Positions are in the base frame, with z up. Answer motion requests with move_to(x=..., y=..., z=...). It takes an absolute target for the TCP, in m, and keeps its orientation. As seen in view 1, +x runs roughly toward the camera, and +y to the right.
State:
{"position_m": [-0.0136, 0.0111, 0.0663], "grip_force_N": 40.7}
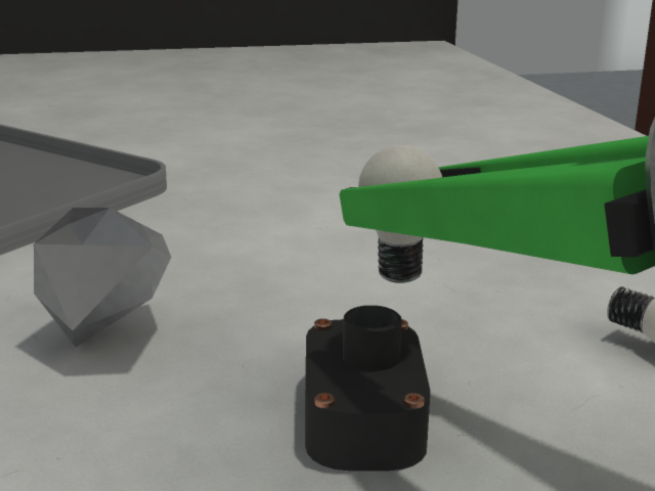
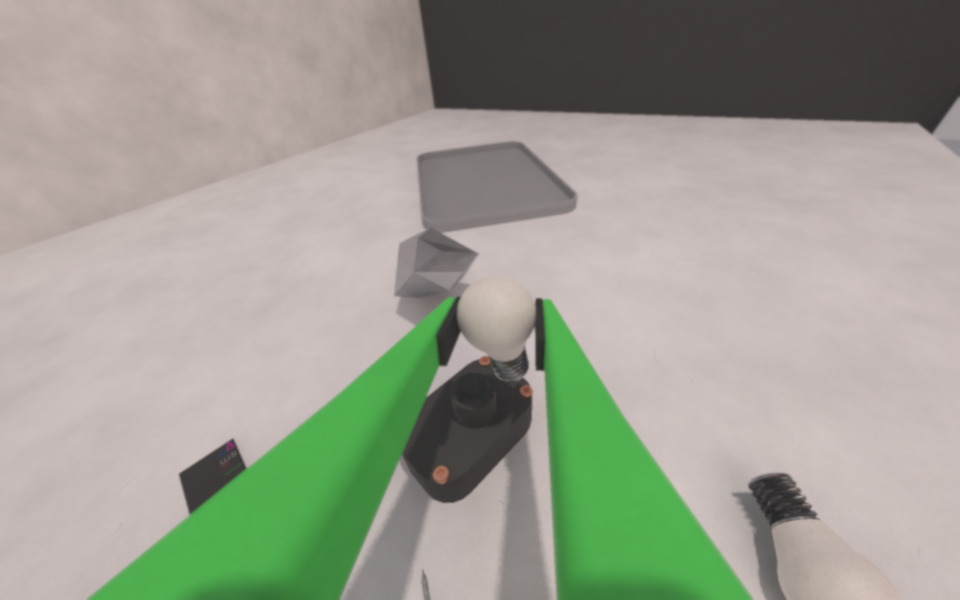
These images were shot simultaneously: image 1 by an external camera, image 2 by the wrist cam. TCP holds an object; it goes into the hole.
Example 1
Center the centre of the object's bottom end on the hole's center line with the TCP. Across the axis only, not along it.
move_to(x=-0.0006, y=0.0020, z=0.0663)
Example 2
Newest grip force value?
40.7 N
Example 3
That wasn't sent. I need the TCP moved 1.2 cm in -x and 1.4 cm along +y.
move_to(x=-0.0256, y=0.0251, z=0.0663)
